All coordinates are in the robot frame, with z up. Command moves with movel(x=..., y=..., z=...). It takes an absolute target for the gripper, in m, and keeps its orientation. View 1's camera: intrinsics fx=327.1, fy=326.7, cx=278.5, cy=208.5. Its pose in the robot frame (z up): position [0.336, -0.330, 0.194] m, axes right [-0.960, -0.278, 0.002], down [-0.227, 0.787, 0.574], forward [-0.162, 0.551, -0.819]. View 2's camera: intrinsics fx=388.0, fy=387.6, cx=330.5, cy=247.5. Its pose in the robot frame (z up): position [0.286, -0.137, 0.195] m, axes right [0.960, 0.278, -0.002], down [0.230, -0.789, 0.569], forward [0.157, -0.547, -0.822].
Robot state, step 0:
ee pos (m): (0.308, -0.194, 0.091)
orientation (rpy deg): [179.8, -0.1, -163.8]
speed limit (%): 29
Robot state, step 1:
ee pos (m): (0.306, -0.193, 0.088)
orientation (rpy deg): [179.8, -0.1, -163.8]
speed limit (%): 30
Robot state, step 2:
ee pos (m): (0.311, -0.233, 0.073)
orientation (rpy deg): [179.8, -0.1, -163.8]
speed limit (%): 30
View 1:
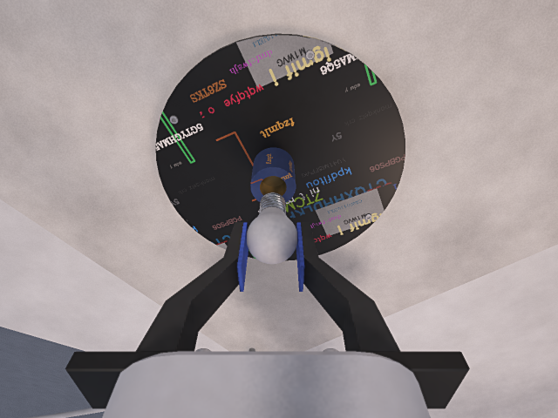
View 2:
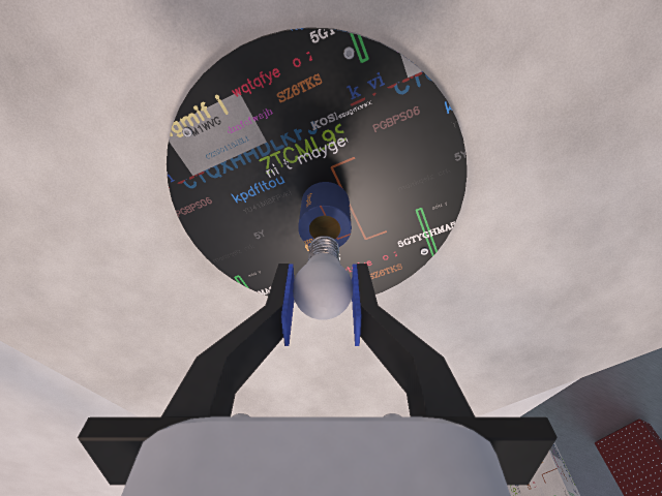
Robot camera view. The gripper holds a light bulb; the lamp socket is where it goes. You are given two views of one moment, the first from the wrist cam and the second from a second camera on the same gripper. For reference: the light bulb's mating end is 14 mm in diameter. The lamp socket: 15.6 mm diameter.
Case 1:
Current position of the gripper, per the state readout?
(0.311, -0.233, 0.073)
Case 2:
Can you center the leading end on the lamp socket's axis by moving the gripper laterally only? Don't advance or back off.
movel(x=0.311, y=-0.233, z=0.073)
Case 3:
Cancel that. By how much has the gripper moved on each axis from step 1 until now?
(0.005, -0.040, -0.015)
